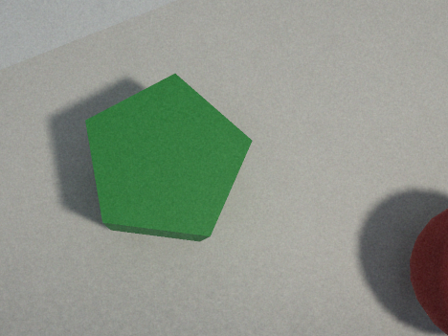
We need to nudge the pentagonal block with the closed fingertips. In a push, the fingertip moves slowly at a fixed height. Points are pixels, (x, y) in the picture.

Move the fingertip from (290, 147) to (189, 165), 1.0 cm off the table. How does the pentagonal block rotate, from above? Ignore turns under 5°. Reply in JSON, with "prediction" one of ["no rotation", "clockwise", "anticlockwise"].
{"prediction": "no rotation"}
